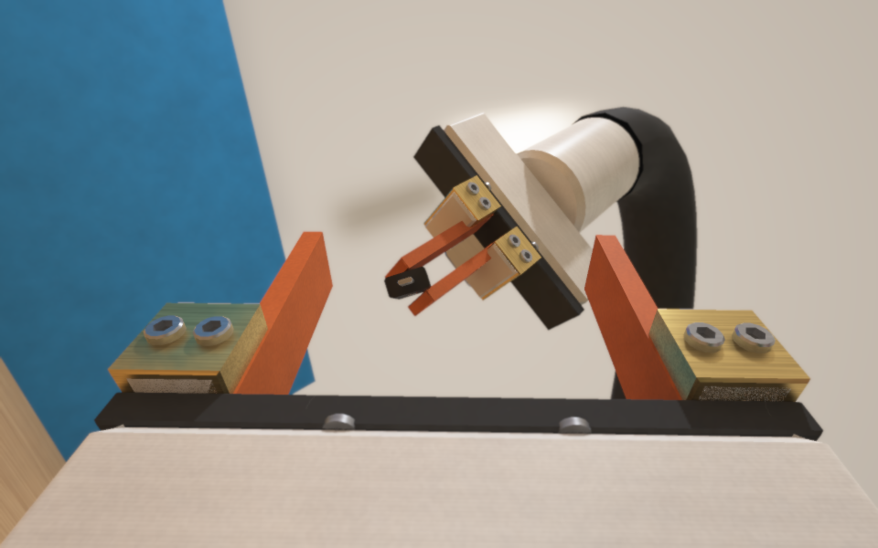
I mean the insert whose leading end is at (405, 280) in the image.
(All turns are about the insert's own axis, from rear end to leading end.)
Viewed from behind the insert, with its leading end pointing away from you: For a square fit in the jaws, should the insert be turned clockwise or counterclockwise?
Clockwise
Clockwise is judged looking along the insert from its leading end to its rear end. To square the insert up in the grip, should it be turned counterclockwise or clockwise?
Counterclockwise
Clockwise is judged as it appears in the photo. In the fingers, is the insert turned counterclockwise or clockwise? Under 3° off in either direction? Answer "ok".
Clockwise
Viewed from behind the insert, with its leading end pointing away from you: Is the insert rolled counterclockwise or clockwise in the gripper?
Counterclockwise
